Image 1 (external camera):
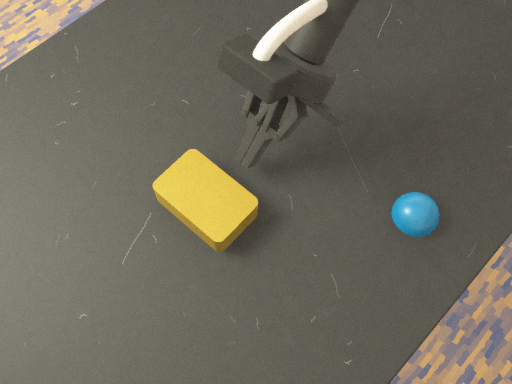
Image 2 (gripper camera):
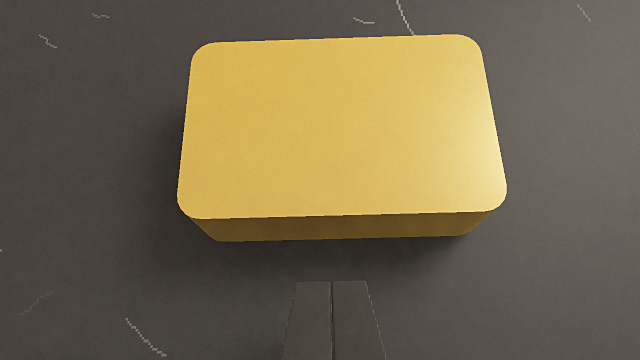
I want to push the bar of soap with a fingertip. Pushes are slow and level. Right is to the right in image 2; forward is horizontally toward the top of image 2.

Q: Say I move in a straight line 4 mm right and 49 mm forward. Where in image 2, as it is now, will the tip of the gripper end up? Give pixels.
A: [342, 141]

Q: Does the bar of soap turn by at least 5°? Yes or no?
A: No

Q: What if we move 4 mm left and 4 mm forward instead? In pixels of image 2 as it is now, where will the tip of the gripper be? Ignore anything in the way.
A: [314, 295]

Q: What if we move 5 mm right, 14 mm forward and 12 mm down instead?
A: [349, 263]

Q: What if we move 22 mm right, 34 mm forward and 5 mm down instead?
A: [401, 192]

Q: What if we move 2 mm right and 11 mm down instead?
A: [338, 312]
